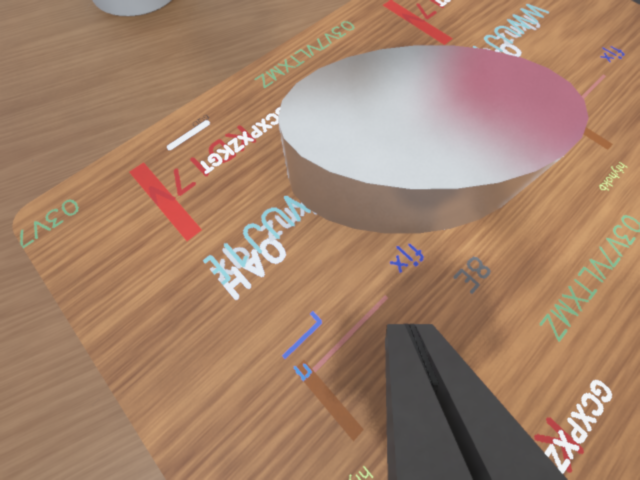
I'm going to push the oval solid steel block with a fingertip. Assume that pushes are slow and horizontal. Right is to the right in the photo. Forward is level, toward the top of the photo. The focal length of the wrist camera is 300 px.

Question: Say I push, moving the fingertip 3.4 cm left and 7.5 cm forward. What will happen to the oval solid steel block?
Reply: It slides, and turns clockwise by about 20° (seen from above).

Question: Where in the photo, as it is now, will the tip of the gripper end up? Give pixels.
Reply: (323, 169)

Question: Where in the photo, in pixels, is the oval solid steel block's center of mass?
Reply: (417, 143)

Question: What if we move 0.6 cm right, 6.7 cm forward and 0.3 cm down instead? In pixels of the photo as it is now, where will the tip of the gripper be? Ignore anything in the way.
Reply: (404, 187)
